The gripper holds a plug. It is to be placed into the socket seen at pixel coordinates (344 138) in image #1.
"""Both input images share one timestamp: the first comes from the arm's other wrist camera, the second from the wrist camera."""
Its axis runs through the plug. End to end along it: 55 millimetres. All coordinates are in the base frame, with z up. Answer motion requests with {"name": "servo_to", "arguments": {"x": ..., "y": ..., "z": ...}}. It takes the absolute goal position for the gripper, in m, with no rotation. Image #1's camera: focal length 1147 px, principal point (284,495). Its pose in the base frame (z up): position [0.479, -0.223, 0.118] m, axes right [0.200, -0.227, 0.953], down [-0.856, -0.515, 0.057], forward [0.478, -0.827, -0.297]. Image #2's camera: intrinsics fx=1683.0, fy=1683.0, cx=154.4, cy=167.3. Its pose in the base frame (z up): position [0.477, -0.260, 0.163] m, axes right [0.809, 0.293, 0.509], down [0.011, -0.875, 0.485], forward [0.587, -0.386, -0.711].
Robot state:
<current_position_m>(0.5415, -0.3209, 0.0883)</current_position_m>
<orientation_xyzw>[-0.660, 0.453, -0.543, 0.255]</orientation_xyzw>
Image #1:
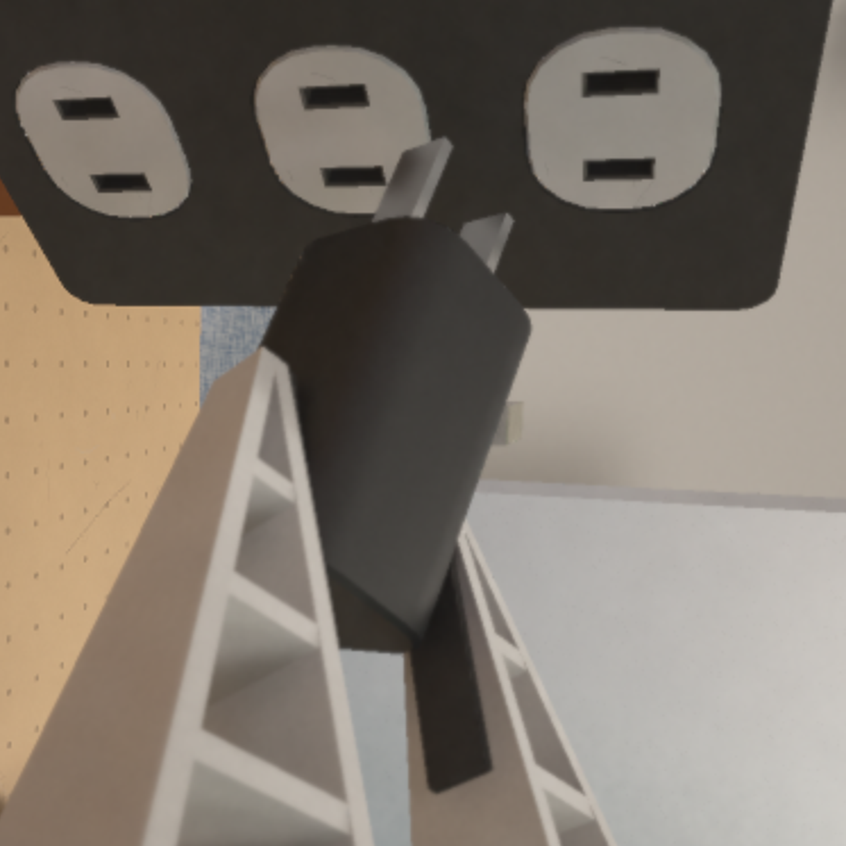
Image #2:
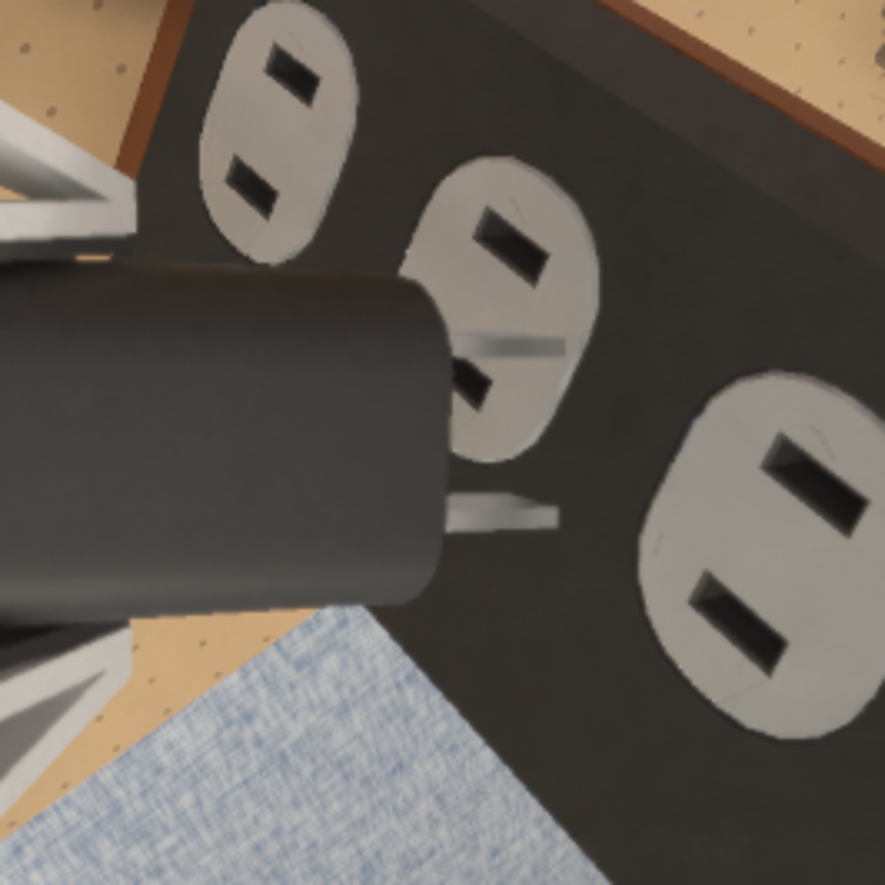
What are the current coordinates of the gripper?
(0.5415, -0.3209, 0.0883)
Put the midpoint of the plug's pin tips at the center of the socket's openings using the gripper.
{"name": "servo_to", "arguments": {"x": 0.5490, "y": -0.3202, "z": 0.0731}}
